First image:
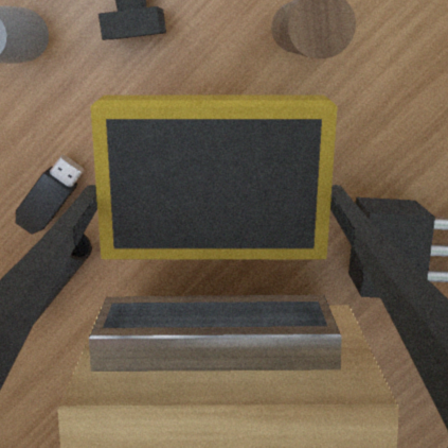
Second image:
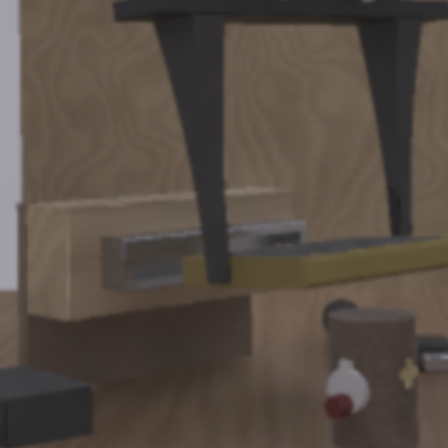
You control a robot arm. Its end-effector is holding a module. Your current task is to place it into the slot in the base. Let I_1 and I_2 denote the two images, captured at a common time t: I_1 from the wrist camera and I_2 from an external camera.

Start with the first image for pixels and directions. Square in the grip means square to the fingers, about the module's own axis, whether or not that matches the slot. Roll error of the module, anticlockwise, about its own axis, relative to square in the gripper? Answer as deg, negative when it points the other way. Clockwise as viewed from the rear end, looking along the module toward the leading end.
0
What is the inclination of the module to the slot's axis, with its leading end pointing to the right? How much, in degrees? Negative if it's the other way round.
-1
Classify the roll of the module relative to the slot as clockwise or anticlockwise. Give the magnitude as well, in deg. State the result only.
0°
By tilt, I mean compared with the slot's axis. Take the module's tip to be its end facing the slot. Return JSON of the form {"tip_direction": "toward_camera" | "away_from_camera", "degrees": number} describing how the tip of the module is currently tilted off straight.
{"tip_direction": "away_from_camera", "degrees": 4}
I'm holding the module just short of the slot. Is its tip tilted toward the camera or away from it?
Away from the camera.
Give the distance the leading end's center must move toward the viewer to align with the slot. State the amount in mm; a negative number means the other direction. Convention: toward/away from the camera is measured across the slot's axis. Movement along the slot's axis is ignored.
0
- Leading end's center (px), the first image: (213, 253)
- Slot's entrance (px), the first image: (214, 314)
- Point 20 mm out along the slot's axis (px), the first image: (213, 256)
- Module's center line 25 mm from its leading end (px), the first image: (213, 181)
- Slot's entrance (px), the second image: (221, 254)
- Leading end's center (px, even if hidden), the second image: (268, 260)
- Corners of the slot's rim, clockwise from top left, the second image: (132, 249), (300, 231), (301, 259), (133, 281)
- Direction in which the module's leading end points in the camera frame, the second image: [-0.61, 0.14, 0.78]
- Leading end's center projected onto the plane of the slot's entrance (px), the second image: (221, 254)
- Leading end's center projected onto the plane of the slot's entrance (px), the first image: (214, 314)
